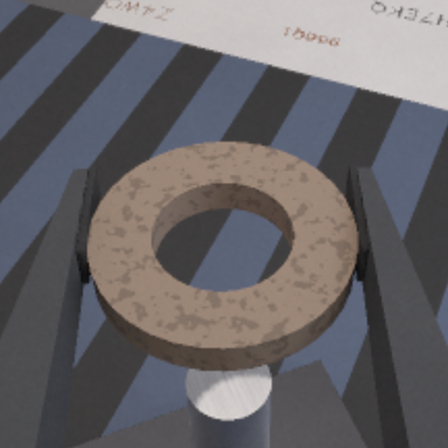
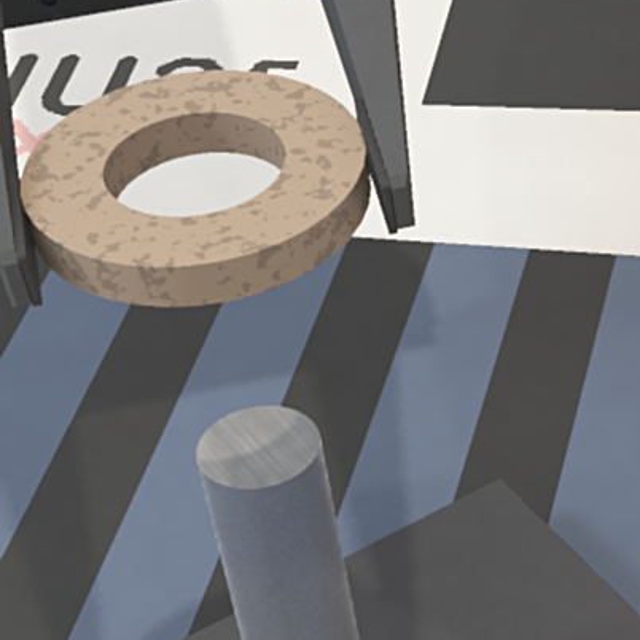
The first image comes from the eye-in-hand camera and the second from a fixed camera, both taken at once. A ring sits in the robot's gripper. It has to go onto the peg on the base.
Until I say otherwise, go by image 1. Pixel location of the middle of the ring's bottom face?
(223, 259)
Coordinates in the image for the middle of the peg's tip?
(228, 381)
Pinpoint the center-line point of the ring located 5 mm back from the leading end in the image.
(223, 240)
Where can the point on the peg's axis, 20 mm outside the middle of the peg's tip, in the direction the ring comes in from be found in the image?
(226, 324)
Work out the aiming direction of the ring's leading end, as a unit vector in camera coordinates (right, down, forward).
[0.00, 0.67, 0.74]
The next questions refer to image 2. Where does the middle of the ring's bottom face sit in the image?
(203, 203)
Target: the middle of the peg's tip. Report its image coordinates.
(258, 446)
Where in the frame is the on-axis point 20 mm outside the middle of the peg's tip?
(234, 339)
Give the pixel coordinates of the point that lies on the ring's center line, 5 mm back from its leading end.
(196, 172)
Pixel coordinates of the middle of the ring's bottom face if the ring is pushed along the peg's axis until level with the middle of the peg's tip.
(255, 437)
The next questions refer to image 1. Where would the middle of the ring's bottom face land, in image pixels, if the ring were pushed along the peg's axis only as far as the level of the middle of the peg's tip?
(229, 389)
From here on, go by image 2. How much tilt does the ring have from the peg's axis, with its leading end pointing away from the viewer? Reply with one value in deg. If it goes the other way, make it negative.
0
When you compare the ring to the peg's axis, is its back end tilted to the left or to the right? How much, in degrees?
0°
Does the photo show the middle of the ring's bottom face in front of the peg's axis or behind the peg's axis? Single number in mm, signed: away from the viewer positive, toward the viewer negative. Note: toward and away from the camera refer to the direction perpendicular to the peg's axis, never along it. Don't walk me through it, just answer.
2.0
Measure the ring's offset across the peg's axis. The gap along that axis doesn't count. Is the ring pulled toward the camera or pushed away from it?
pushed
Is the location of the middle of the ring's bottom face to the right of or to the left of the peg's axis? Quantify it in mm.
0.1 mm left
